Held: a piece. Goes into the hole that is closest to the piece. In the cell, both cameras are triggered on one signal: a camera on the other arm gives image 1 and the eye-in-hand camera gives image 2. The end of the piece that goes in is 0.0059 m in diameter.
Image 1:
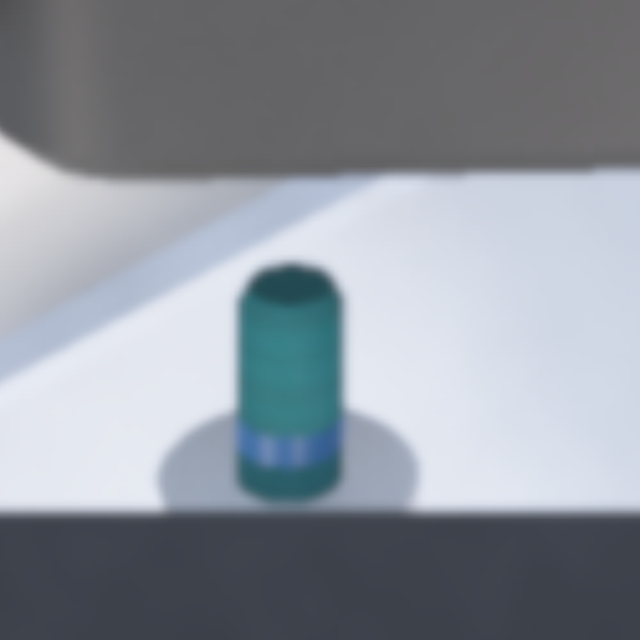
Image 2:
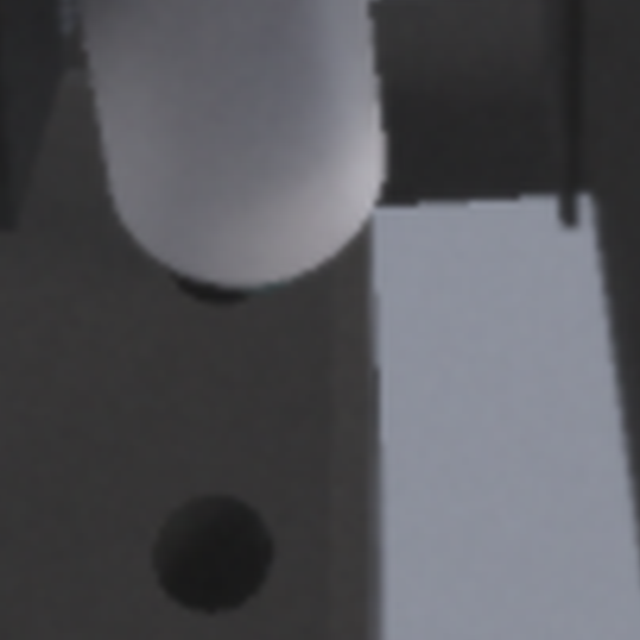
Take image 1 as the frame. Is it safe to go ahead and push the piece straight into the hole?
No. Move the piece 3.2 mm left and 2.9 mm to the far side. Then guide it straight in.
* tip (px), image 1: (291, 283)
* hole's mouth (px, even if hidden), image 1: (225, 126)
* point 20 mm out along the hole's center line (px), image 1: (237, 459)
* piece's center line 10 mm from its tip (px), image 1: (289, 449)
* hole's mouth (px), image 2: (222, 250)
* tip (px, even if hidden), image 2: (259, 252)
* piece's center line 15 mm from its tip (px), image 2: (242, 128)
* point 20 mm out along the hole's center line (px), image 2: (198, 101)
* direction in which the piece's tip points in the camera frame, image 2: [0.01, 0.56, 0.83]
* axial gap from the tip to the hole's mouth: 7.9 mm
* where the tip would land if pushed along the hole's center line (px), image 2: (266, 305)
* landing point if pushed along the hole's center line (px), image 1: (287, 146)

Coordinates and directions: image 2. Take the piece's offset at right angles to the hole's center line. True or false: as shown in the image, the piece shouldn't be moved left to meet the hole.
False

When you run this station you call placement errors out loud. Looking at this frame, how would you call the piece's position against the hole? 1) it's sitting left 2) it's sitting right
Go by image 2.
2
